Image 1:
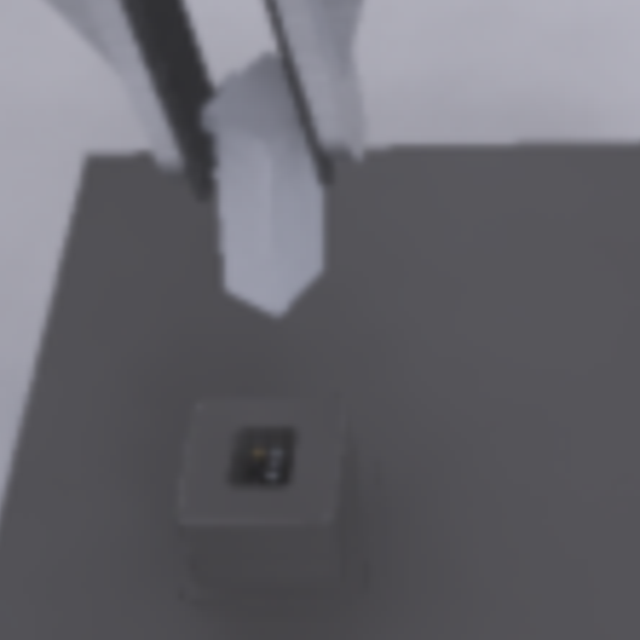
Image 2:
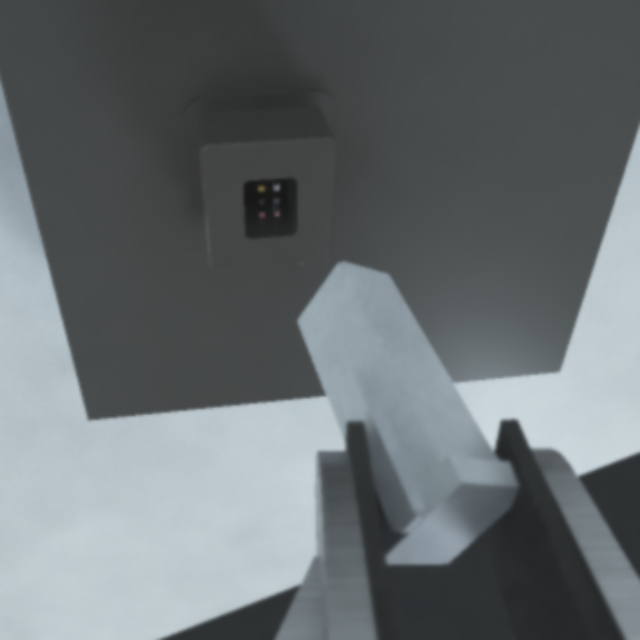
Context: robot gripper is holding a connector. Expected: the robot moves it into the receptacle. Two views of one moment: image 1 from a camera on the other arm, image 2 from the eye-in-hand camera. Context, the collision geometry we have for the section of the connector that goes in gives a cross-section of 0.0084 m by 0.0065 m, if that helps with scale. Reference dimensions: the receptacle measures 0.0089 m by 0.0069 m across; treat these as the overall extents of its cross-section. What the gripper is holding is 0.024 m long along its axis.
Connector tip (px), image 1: [274, 279]
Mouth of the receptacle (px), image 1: [262, 456]
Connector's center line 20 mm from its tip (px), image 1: [267, 126]
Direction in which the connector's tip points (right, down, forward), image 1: [-0.11, 0.51, 0.85]
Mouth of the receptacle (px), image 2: [270, 209]
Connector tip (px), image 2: [342, 297]
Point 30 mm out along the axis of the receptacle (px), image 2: [307, 381]
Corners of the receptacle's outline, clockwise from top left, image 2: [242, 180], [297, 177], [296, 235], [245, 239]
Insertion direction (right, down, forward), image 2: [-0.12, -0.54, 0.83]
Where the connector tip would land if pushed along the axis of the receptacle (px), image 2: [306, 186]
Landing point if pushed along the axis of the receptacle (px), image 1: [308, 436]
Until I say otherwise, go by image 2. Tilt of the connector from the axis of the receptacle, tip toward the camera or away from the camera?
Toward
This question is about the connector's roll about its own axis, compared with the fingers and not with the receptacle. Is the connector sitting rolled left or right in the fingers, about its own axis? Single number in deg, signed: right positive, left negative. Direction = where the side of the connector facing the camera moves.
31
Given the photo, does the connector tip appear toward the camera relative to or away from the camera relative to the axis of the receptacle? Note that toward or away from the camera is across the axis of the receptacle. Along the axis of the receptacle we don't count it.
Toward
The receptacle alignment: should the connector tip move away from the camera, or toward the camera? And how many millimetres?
Away, 1.9 mm
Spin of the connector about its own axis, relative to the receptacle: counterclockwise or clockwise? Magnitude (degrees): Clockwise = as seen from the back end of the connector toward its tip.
Clockwise, 29°
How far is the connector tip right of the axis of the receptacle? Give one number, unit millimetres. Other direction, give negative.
5.2
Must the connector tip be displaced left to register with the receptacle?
Yes
